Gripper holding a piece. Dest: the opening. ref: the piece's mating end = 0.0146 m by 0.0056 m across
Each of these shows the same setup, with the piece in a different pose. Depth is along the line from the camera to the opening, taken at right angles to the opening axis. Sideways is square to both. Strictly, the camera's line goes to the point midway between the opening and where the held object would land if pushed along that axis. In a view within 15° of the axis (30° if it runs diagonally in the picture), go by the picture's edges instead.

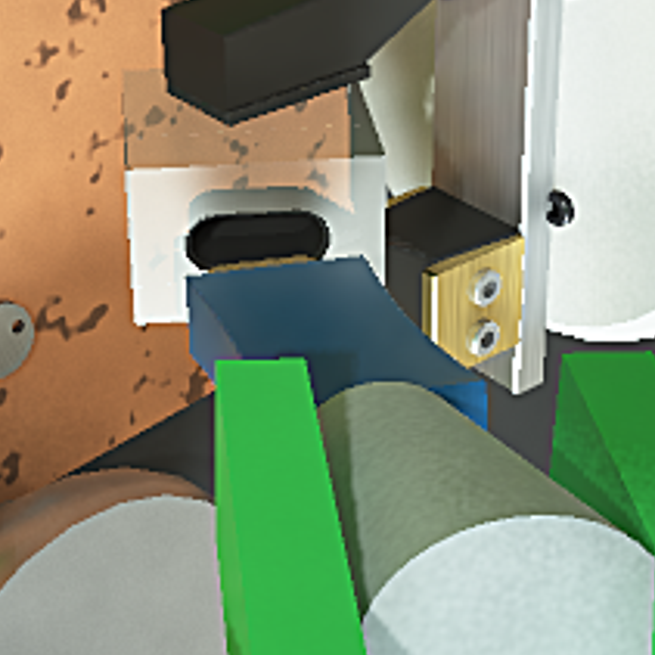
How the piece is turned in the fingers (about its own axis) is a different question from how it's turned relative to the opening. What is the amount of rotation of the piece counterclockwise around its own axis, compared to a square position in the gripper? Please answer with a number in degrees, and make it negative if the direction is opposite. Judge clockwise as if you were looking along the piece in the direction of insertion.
3

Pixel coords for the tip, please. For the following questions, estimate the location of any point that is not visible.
(261, 283)

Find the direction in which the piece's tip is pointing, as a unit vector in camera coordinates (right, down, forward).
[-0.14, -0.20, 0.97]

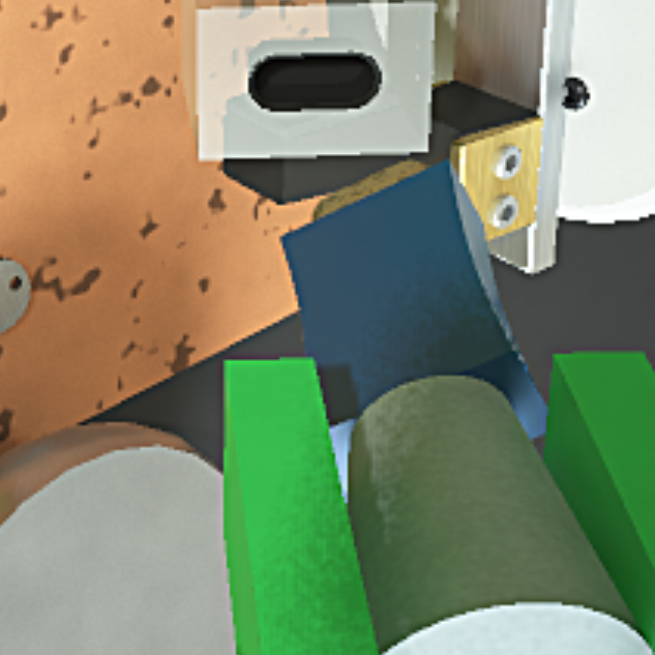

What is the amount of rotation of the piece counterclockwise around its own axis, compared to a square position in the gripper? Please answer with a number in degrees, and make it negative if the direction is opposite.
28

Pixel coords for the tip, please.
(373, 198)

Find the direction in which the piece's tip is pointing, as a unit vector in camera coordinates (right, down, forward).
[0.04, -0.41, 0.91]
